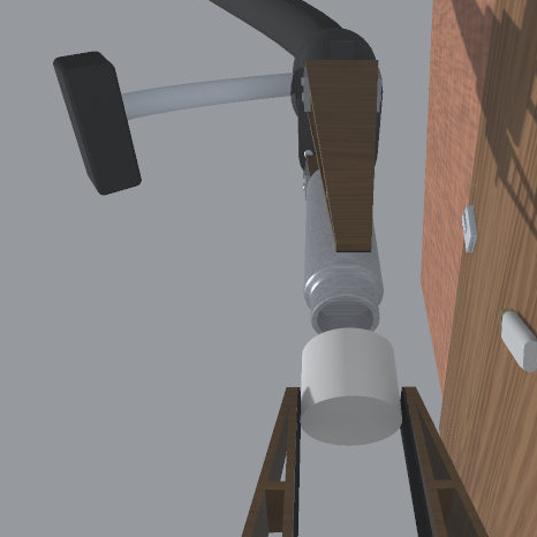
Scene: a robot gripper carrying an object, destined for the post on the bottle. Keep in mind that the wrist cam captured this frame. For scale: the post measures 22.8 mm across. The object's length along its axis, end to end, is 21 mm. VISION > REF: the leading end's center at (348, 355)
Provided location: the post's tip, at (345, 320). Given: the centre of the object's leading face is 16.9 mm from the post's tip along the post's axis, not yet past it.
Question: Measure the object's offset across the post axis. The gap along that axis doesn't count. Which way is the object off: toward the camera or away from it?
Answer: Toward the camera, 2.8 mm.
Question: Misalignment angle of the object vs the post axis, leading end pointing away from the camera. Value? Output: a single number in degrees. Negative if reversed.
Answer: -5
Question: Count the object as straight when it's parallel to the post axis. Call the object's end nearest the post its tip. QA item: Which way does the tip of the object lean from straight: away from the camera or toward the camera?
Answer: The tip leans 5° toward the camera.
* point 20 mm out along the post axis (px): (348, 369)
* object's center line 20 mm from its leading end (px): (350, 417)
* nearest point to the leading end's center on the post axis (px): (347, 361)
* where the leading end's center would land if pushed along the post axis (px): (345, 314)
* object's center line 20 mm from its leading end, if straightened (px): (351, 413)
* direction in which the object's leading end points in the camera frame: [0.00, -0.69, 0.72]
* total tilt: 5°
